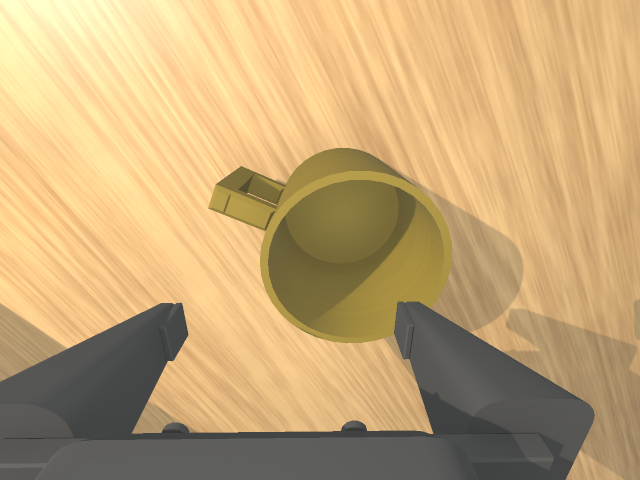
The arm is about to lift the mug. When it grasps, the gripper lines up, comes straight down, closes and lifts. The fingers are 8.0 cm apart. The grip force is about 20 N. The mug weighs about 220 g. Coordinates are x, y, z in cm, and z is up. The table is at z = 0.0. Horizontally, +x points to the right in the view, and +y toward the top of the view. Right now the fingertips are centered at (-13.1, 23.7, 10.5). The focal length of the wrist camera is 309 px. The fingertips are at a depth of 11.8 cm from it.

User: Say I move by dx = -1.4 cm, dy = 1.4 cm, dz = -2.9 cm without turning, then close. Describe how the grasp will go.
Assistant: It's held firmly, and lifts cleanly.

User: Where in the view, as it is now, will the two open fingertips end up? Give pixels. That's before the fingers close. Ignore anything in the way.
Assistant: (173, 252) and (351, 251)

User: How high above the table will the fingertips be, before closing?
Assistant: 7.6 cm
